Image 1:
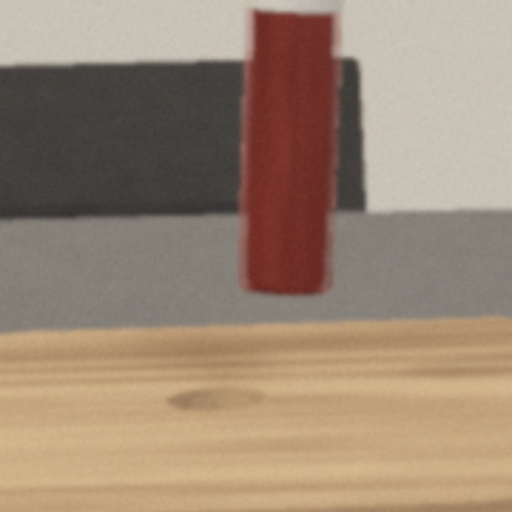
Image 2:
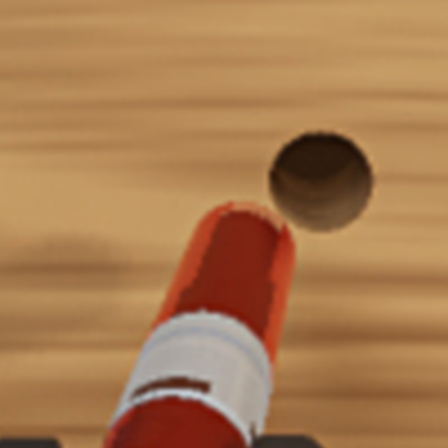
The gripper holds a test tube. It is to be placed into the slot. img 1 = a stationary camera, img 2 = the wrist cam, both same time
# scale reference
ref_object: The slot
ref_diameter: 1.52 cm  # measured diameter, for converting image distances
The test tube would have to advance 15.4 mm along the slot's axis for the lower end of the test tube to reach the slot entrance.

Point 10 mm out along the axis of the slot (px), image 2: [323, 196]
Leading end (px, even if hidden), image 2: [243, 250]
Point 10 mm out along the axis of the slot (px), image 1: [212, 335]
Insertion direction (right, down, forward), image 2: [0.00, -0.44, 0.90]

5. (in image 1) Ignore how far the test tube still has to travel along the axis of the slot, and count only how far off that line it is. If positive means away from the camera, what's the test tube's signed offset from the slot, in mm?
+5 mm

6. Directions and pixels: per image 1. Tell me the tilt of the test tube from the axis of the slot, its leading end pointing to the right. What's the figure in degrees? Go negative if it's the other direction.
-5

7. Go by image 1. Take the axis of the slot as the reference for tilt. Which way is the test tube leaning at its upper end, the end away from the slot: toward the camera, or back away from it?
Back away from it
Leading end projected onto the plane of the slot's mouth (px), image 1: [290, 386]
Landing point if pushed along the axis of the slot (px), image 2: [244, 224]
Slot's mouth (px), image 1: [216, 398]
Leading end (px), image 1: [285, 289]
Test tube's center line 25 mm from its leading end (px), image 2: [222, 315]
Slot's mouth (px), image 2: [320, 182]
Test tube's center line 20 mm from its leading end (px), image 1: [289, 160]
